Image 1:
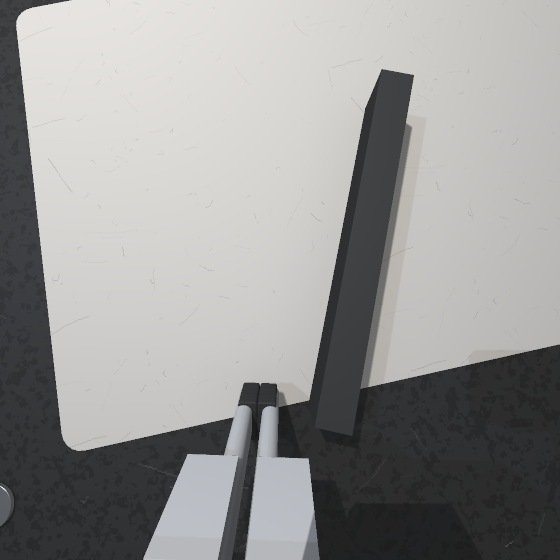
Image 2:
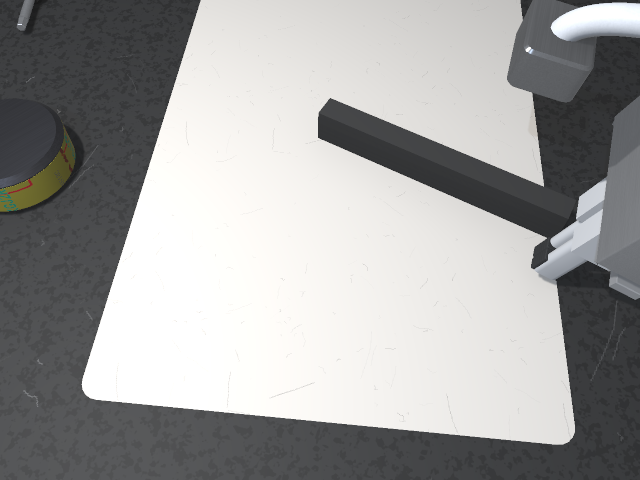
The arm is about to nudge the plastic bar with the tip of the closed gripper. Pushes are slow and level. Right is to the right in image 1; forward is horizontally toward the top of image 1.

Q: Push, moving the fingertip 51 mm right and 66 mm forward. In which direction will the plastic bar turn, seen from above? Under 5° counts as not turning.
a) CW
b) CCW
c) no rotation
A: b
